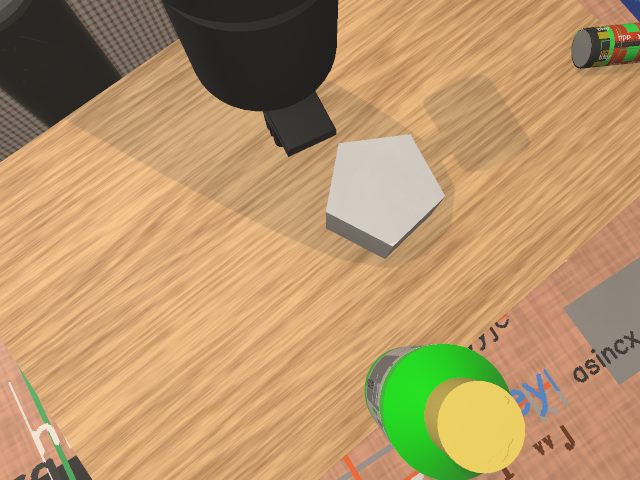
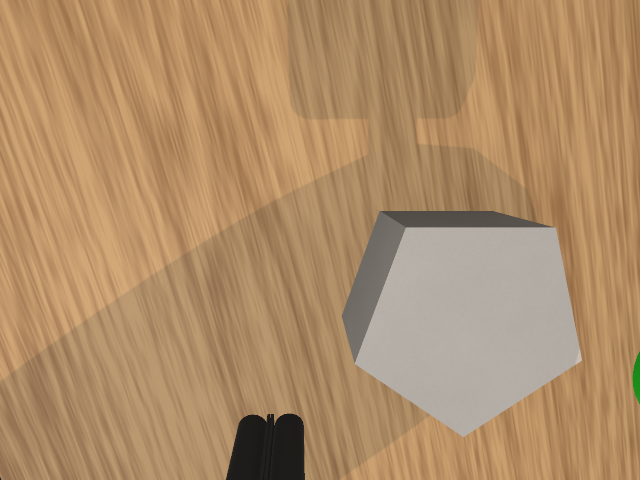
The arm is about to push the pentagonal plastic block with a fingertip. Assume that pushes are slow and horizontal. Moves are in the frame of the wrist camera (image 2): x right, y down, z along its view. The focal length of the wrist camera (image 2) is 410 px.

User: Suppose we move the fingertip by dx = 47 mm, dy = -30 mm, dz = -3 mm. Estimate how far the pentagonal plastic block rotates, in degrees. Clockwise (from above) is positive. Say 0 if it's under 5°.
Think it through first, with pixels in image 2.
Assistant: The push goes from (271, 432) to (419, 343).
In image 2, it goes mostly right.
The center of mass is at (449, 304). Projected to the push's height, it's at (464, 318).
The push's line passes through the center of mass.
Pushing right, through the center of mass, slides it with almost no turn.
Answer: 0
